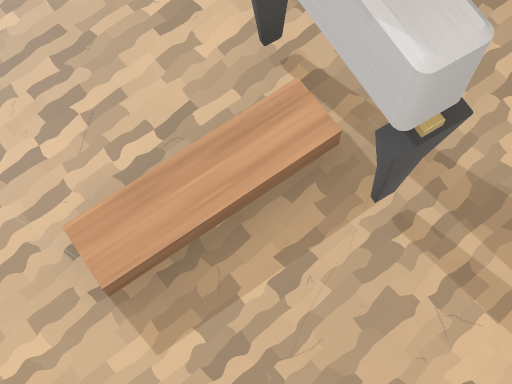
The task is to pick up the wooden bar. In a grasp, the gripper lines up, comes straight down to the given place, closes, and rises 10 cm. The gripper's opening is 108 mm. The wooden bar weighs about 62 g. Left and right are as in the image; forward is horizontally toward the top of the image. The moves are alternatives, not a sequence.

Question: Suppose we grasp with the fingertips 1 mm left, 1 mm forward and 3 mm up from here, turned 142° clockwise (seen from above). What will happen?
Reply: It slips out as the fingers close.

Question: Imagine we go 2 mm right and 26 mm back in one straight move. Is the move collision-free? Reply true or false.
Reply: true

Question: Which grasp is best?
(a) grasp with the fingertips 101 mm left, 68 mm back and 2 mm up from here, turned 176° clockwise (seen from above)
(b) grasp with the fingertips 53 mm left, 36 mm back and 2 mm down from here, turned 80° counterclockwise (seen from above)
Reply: (a)

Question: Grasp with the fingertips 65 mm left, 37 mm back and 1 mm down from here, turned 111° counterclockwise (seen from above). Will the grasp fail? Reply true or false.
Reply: true

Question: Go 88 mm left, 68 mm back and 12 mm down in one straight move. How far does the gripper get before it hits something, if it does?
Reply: About 63 mm

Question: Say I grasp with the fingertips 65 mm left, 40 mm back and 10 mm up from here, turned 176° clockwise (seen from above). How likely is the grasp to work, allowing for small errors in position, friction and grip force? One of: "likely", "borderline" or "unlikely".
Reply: borderline
